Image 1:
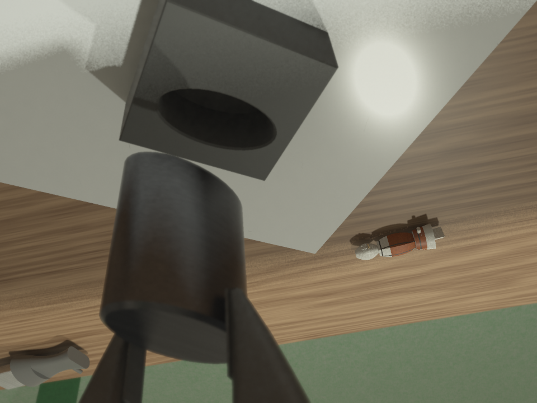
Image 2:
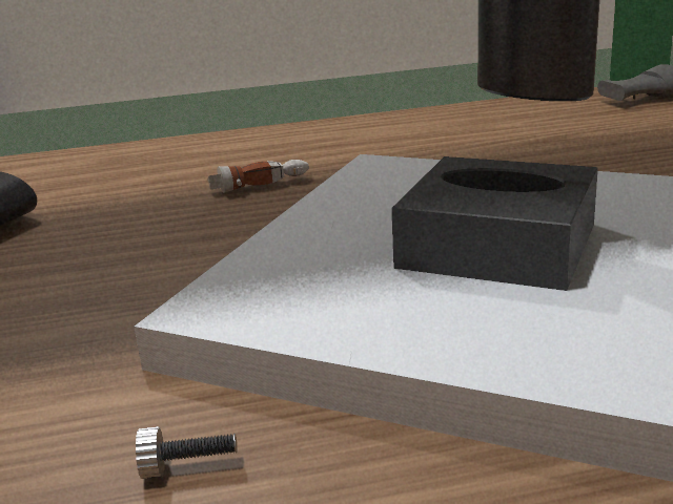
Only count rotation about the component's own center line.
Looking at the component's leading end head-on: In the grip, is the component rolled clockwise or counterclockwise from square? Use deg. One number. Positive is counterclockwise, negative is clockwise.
-25

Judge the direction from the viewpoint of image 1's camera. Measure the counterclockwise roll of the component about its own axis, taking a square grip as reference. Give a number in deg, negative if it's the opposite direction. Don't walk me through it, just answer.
25
